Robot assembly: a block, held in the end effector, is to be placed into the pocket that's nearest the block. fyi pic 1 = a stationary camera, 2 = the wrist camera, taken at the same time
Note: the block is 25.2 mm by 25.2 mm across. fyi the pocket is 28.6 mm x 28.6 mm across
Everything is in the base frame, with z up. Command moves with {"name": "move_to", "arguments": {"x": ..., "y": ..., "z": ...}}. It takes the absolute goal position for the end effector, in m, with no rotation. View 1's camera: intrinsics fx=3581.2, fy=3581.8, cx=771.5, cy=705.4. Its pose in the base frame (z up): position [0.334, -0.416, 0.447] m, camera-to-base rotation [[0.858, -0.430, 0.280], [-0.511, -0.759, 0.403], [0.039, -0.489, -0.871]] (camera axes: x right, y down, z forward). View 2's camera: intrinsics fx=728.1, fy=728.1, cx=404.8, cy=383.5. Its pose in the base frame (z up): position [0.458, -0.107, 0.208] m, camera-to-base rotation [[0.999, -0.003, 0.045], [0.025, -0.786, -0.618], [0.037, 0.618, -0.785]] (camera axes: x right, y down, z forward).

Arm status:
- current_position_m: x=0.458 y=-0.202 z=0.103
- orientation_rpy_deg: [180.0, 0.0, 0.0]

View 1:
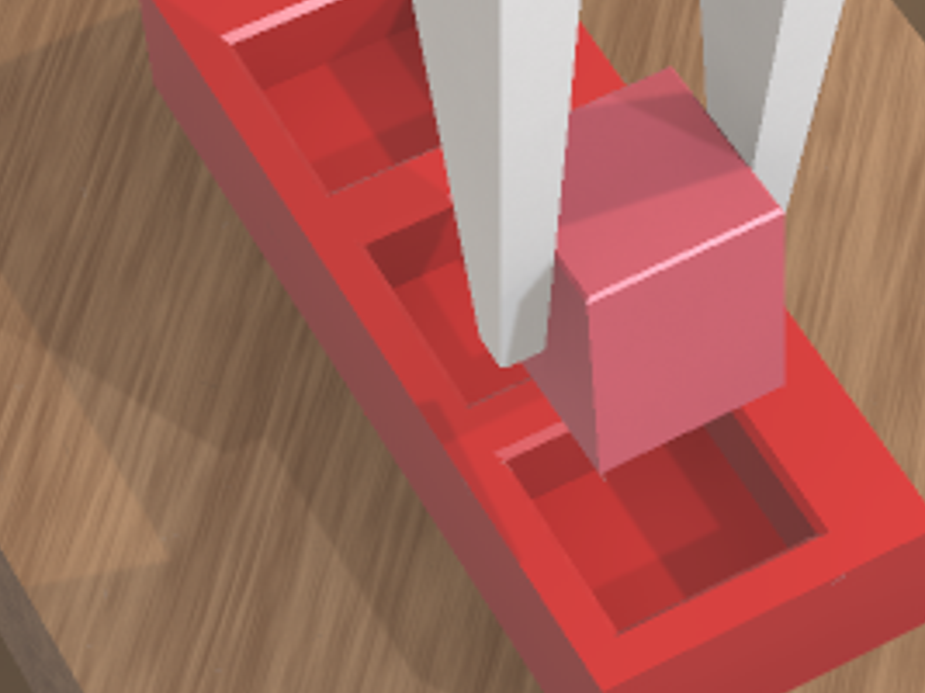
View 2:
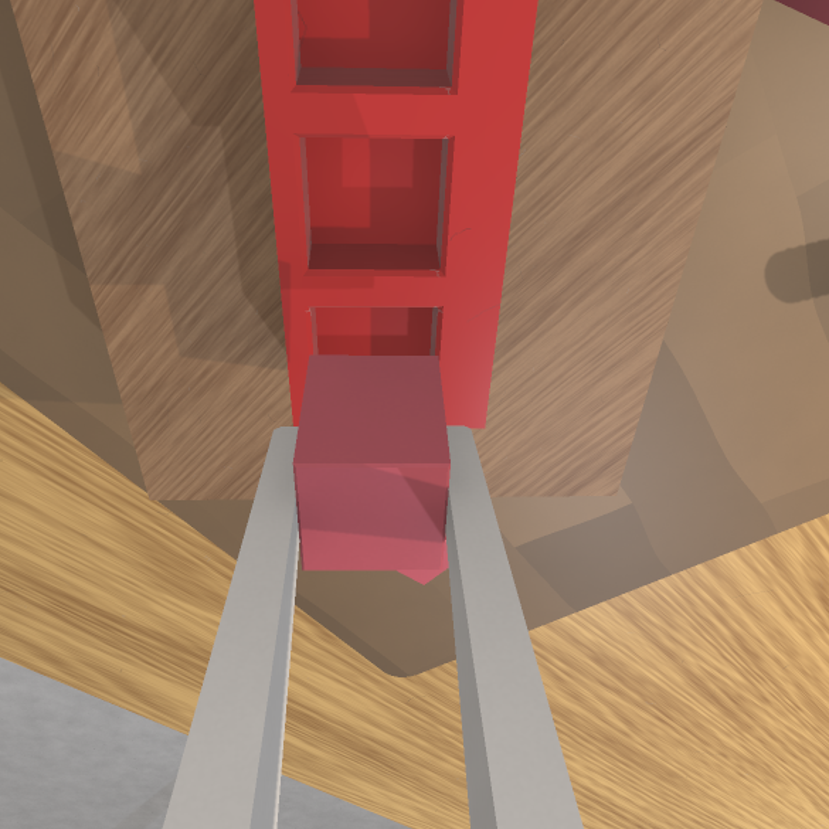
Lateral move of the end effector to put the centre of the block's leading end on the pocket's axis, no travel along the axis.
{"name": "move_to", "arguments": {"x": 0.458, "y": -0.207, "z": 0.103}}
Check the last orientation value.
[180.0, 0.0, 0.0]
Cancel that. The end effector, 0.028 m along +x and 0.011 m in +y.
{"name": "move_to", "arguments": {"x": 0.486, "y": -0.191, "z": 0.103}}
